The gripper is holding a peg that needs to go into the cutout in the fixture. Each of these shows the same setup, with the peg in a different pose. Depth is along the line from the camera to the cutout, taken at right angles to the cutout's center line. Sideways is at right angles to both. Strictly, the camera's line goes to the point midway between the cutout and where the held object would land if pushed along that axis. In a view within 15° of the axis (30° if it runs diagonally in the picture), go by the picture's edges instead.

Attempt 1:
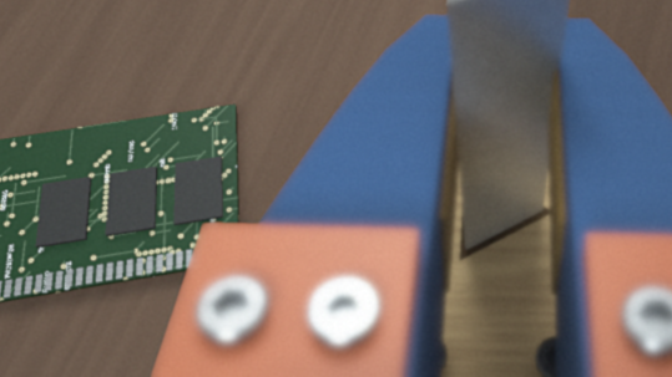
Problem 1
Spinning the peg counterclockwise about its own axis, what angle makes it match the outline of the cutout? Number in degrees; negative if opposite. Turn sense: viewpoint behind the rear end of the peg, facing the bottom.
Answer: 0

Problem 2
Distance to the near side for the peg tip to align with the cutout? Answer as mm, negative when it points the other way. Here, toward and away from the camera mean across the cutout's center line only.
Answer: 0.0

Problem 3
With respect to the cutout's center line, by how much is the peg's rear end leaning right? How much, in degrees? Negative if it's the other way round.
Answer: 0

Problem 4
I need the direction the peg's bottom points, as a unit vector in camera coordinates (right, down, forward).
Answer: [-0.01, 0.54, 0.84]

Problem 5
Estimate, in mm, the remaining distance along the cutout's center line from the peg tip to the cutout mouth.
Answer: 0.2 mm

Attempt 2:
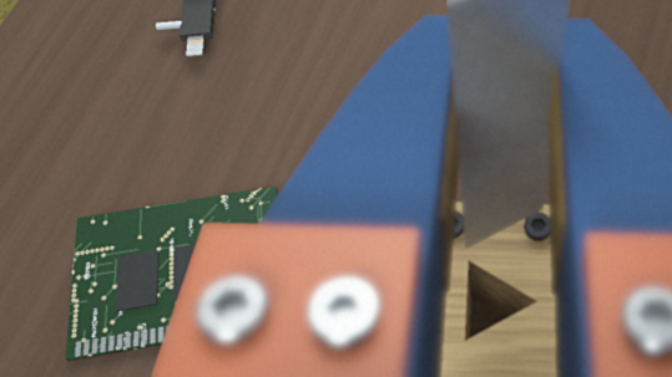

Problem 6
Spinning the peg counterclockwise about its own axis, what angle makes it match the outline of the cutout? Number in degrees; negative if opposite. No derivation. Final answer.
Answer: 0

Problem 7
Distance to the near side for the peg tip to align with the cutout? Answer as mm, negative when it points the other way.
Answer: -0.3

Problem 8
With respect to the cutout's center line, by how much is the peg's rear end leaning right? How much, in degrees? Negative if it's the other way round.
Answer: 0

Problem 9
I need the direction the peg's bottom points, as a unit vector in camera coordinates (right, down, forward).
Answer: [-0.01, 0.53, 0.85]

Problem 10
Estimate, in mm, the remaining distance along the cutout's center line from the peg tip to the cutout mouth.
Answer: 46.5 mm

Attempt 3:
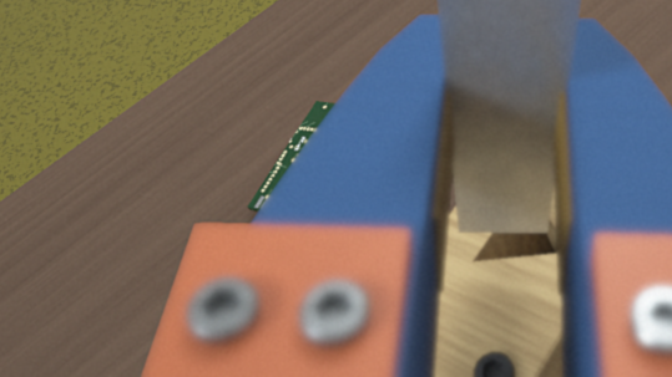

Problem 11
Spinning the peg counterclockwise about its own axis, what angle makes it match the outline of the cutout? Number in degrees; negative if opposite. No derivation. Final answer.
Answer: -3

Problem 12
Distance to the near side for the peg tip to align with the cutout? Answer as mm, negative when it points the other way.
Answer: -1.6

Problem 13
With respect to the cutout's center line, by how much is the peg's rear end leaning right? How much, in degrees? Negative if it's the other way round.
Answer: 10

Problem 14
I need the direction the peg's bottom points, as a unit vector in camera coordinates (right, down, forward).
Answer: [-0.01, 0.54, 0.84]

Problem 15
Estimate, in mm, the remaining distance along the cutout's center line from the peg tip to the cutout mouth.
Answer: 9.2 mm

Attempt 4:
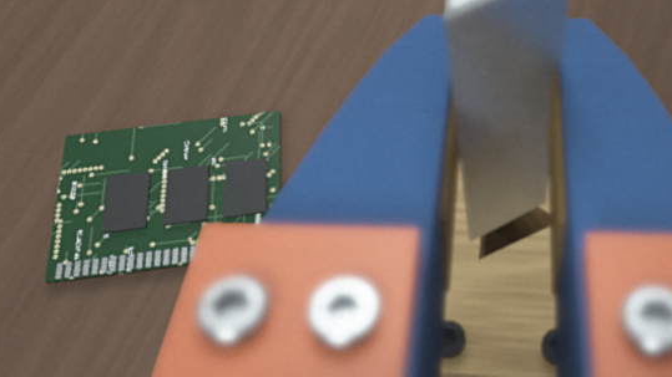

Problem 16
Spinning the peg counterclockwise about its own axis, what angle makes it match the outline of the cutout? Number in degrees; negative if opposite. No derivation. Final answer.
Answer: -2

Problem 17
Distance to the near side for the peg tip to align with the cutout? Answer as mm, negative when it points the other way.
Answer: -5.7

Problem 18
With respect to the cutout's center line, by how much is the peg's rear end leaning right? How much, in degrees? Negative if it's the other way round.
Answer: -1

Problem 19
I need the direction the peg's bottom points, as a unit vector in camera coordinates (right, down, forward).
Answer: [0.00, 0.50, 0.87]

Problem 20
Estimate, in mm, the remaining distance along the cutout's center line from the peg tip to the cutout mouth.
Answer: 19.8 mm

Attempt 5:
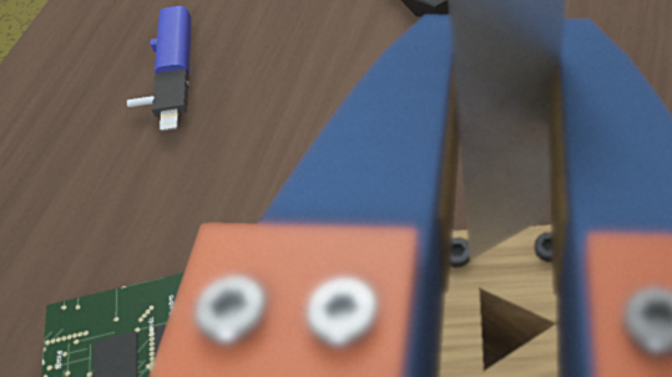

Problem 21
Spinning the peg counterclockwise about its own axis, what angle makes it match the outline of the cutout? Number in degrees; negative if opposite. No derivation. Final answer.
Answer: 3

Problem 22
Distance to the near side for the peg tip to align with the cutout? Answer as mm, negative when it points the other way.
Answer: 0.0

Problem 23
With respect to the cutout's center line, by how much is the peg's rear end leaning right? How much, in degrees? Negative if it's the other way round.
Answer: 0

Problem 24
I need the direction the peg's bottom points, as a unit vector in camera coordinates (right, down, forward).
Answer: [0.00, 0.58, 0.81]

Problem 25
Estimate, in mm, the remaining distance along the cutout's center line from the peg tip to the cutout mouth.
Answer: 38.6 mm

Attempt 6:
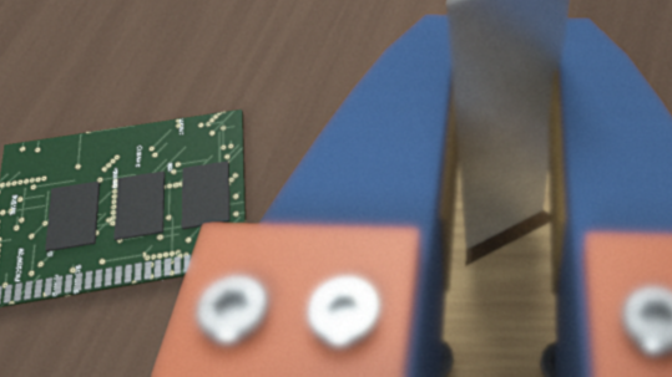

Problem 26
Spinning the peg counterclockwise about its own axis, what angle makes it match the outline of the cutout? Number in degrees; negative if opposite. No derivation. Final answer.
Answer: 0

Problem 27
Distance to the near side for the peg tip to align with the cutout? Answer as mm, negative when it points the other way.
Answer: 0.0

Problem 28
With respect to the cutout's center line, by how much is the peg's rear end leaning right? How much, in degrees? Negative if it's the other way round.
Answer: 0

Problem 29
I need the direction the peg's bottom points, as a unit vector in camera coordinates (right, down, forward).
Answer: [-0.01, 0.54, 0.84]

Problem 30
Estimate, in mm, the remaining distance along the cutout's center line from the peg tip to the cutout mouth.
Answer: 2.7 mm
